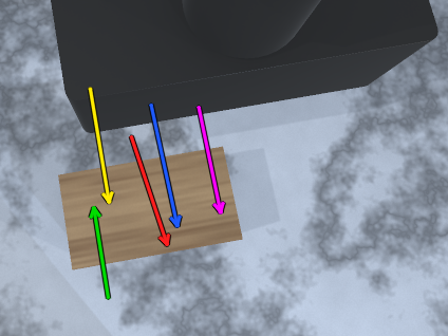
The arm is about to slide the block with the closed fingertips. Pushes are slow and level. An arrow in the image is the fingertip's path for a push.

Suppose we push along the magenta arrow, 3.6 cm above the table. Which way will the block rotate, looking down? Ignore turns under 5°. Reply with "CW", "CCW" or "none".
CW
